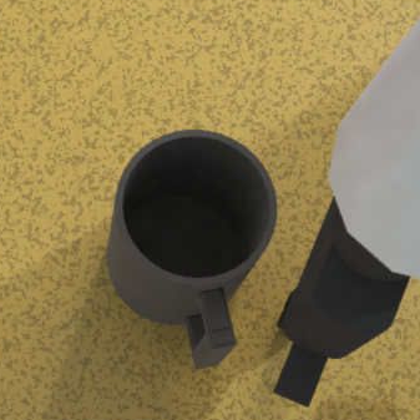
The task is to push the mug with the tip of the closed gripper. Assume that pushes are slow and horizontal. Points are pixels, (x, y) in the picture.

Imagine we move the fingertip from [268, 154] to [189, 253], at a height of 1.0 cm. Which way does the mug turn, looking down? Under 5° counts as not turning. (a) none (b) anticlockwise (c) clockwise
a
